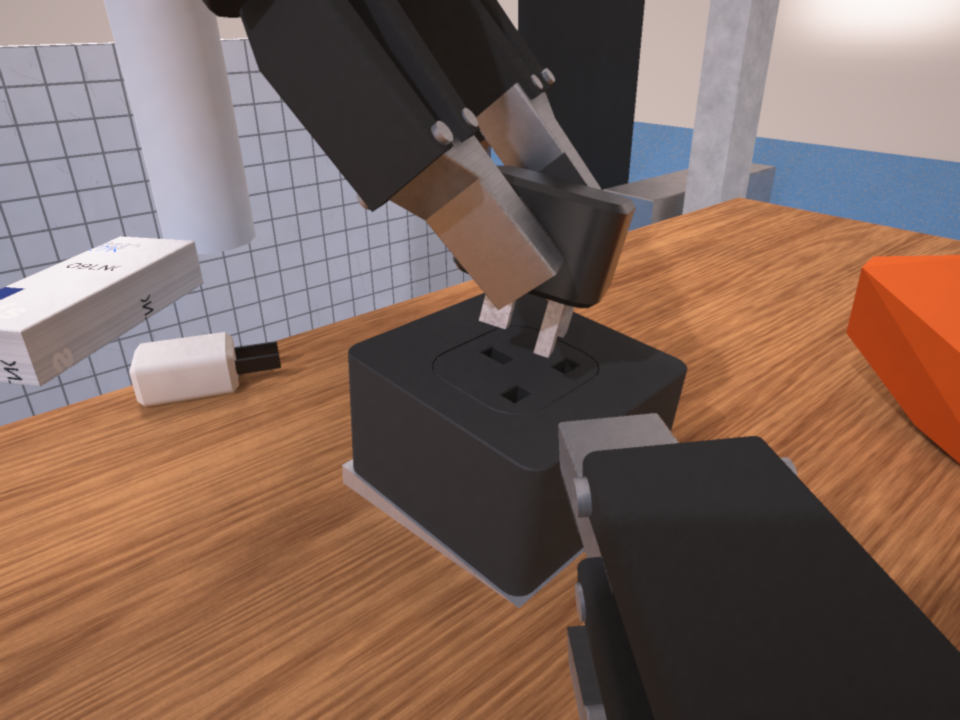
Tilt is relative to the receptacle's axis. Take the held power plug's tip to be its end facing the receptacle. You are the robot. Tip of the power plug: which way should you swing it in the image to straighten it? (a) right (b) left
a

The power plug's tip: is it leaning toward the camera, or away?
toward

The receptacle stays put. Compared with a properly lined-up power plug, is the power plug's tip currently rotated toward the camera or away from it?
The tip is rotated 12° toward the camera.

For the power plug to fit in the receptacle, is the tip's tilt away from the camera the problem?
No

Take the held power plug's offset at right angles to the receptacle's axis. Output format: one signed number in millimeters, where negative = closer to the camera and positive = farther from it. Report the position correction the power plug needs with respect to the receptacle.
1.0

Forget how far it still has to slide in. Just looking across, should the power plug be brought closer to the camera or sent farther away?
farther away

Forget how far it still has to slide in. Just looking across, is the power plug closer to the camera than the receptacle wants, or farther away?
closer
